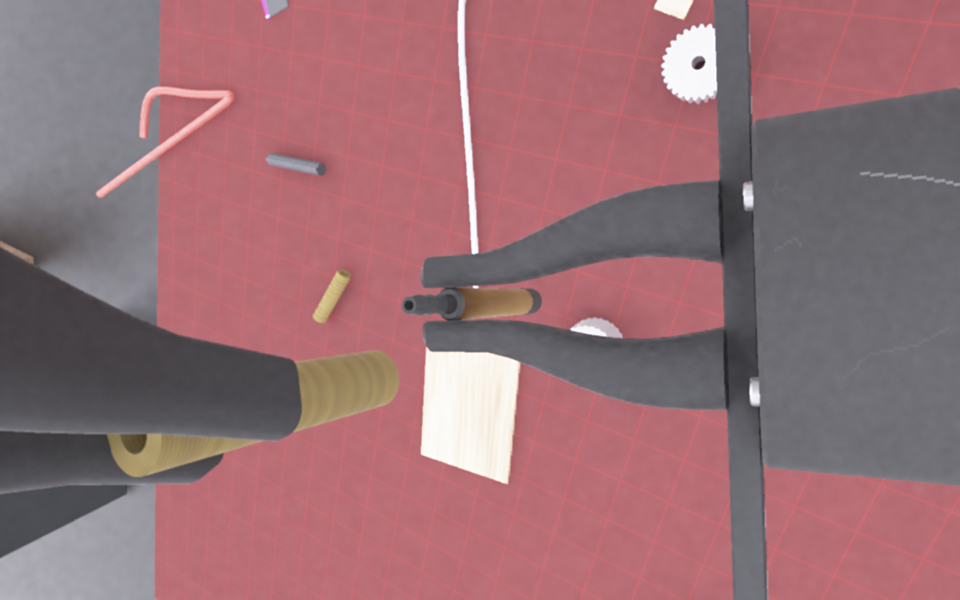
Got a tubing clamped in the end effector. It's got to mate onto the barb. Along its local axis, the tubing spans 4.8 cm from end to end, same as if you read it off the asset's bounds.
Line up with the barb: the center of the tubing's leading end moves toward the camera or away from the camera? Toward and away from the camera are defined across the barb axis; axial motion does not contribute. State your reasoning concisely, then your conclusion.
Leading end at [377, 378], barb at [408, 305]
Gap along the axis ≈ 18.0 mm
Pushed straight on, it lands at [425, 367]
Its miss has a component of 8.9 px toward the camera
Scale that way ≈ 3.7 px/mm
Offset = 8.9 / 3.7 = 2.4 mm
So: Away
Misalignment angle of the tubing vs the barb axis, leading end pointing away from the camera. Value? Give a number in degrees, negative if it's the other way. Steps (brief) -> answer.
Leading end at [377, 378]
10 mm back along its center line: [342, 385]
If it were straight, that would be at [343, 385]
The difference has a component of 0.7 px away from the camera
At about 4.31 px/mm, that's 0.7 / 4.31 = 0.2 mm
Its back end leans asin(0.2 / 10) = 1° that way, so its leading end points toward the camera
So: -1
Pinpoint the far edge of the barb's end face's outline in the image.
[401, 306]
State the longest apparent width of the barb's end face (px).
17 px
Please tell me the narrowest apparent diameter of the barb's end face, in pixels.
15 px
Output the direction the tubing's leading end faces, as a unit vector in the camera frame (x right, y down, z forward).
[0.46, -0.02, 0.89]
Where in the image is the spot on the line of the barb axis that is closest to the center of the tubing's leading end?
[359, 306]
